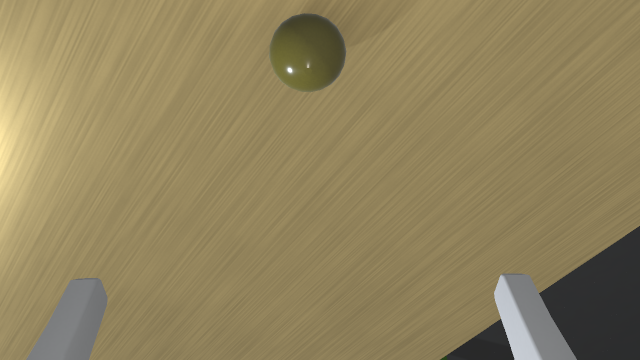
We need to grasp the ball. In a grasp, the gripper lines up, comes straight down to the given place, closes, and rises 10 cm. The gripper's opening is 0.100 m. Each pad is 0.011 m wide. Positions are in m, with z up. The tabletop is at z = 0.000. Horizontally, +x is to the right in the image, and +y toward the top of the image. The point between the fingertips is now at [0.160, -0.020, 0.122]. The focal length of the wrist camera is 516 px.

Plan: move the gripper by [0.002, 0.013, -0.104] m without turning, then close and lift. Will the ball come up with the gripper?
Yes.

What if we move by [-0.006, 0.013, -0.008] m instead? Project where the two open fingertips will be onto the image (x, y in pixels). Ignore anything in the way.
[76, 227] and [476, 224]
